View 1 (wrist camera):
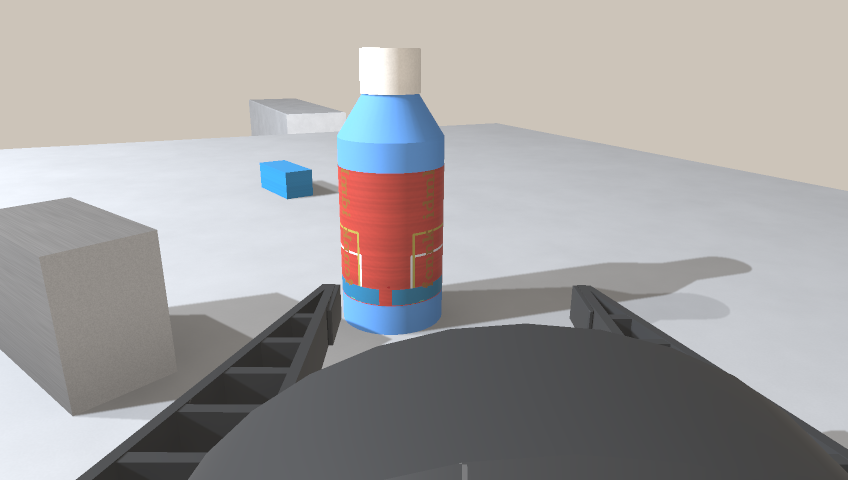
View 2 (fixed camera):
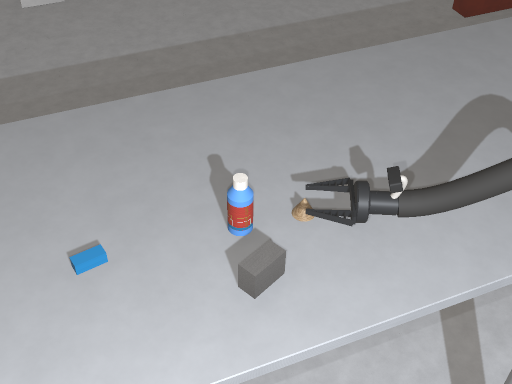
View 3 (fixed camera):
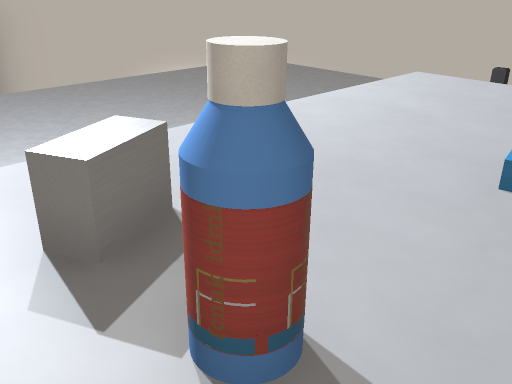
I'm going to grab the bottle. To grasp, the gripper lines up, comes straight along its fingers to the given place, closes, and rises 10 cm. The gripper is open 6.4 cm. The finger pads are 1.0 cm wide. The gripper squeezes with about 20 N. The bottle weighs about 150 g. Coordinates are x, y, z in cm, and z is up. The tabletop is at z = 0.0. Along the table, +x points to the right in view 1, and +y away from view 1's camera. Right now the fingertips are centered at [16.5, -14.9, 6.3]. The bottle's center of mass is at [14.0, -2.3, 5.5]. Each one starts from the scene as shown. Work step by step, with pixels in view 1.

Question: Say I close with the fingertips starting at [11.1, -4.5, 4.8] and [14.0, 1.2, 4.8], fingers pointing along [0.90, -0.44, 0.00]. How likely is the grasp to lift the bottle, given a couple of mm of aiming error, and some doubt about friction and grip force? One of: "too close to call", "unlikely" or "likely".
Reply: Open fingertips: [326, 237] and [394, 206]
Their height above the table: 4.8 cm
Way in: clear.
The fingers overlap it by 1.0 cm from their tips.
They meet a corner or a slope.
That's too steep for friction to hold.
Answer: unlikely

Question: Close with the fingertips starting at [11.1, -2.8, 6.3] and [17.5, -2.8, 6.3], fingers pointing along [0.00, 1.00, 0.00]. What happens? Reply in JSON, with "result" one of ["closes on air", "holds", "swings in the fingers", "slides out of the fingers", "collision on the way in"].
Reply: Open fingertips: [329, 197] and [463, 198]
Their height above the table: 6.3 cm
Way in: clear.
The fingers overlap it by 2.0 cm from their tips.
Width at the pads: 4.8 cm
Once gripped, the pads press on it about 15° from head-on.
Weight: about 150 g
Center of mass: [391, 209]
The pads can hold that.
Answer: {"result": "holds"}
